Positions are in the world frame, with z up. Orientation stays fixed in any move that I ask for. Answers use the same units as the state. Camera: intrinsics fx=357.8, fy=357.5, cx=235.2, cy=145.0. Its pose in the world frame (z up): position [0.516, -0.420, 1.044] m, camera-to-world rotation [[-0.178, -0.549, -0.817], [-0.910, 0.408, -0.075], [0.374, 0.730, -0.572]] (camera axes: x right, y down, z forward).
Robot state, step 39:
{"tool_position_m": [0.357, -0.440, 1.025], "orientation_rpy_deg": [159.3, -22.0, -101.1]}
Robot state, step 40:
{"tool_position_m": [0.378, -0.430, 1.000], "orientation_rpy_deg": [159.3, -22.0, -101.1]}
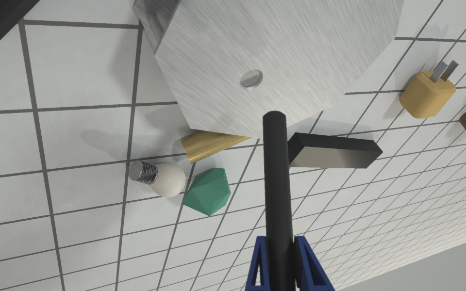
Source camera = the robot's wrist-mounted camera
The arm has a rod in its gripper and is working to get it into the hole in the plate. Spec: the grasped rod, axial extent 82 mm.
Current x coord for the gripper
0.378
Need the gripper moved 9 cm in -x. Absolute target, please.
[0.288, -0.430, 1.000]
